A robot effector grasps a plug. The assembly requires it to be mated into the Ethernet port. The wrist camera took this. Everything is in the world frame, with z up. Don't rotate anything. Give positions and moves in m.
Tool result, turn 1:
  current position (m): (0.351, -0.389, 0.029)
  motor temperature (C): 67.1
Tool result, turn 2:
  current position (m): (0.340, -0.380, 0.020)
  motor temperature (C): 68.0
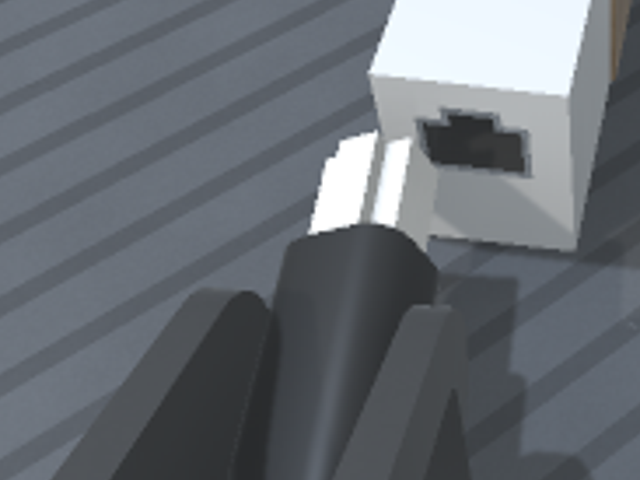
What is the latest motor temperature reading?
68.0 C
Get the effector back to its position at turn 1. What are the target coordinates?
(0.351, -0.389, 0.029)
